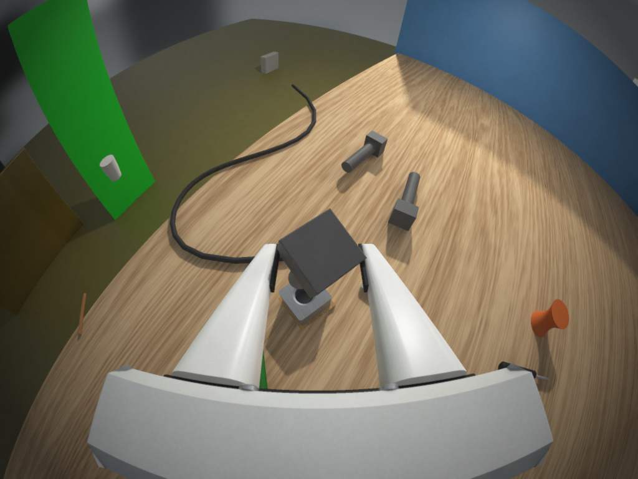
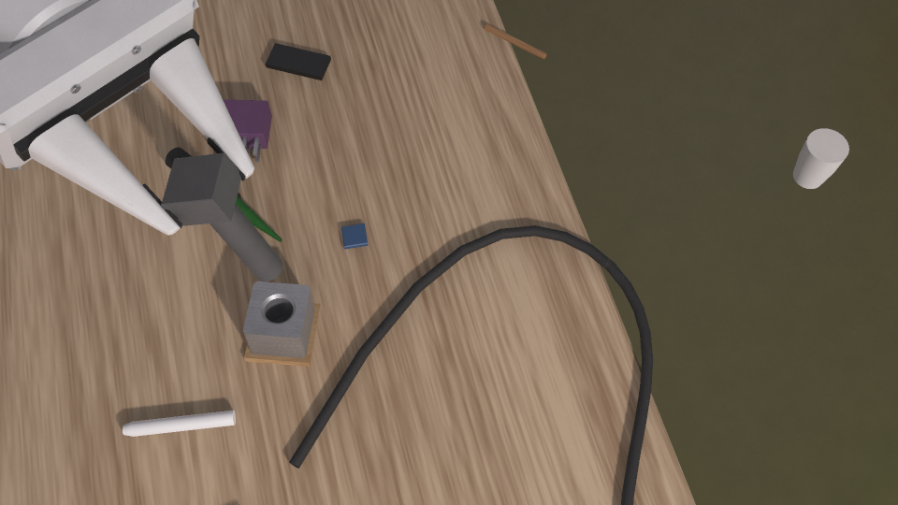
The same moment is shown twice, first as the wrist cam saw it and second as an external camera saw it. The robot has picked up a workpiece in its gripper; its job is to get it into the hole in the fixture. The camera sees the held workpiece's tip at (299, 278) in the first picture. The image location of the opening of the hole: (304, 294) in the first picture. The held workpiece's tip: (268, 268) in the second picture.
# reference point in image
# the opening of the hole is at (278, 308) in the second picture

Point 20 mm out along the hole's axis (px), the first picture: (302, 287)
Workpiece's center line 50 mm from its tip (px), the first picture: (310, 265)
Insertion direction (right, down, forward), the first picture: [-0.01, 0.47, 0.88]
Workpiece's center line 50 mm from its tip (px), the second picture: (226, 218)
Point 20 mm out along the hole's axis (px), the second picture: (273, 291)
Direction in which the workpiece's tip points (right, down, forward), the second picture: [0.26, 0.52, 0.81]
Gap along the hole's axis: 42.2 mm
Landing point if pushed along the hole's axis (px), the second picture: (279, 307)
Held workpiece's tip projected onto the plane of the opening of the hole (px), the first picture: (302, 294)

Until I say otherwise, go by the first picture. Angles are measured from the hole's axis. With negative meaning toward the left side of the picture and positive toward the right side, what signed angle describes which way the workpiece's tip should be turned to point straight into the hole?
+8.8°

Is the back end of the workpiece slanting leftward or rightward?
It slants rightward.

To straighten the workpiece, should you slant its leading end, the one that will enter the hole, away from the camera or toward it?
toward
